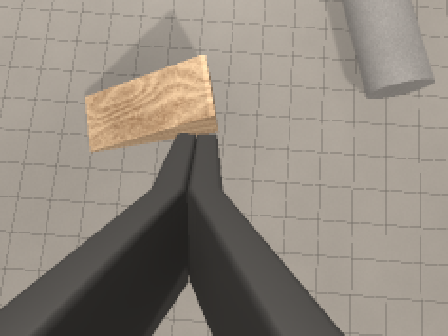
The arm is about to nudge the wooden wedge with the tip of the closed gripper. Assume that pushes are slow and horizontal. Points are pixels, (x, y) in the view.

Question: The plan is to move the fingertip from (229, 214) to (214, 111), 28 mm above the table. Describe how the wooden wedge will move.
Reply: It slides, and turns counterclockwise by about 20° (seen from above).
